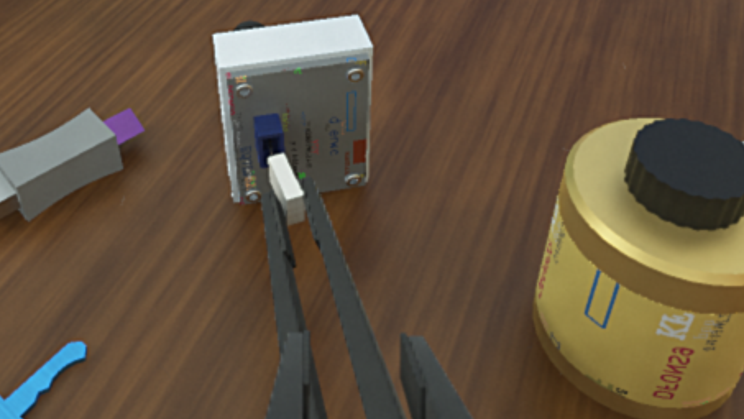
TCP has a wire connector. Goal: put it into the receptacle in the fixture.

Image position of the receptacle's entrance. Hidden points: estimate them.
[271, 151]
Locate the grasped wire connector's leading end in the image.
[276, 166]
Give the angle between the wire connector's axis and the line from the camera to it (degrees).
51 degrees
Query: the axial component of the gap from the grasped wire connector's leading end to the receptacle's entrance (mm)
10.4 mm
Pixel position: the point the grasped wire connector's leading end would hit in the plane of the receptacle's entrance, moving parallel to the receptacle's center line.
[271, 146]
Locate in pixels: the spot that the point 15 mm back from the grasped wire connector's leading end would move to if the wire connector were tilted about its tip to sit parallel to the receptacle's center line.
[284, 198]
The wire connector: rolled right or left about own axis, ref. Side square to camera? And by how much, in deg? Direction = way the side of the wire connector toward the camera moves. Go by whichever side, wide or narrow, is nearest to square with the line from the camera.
Right, 13 degrees
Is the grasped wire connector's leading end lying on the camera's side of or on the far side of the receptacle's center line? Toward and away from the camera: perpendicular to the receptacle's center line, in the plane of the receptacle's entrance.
Camera's side
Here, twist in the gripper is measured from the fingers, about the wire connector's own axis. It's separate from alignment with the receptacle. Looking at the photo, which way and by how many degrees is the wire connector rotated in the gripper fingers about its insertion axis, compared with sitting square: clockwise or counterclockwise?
clockwise, 18°
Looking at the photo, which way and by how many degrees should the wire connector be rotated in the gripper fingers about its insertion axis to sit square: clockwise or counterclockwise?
counterclockwise, 18°
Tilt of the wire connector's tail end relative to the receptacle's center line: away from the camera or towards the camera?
Away
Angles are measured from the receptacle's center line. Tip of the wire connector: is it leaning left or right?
Left.
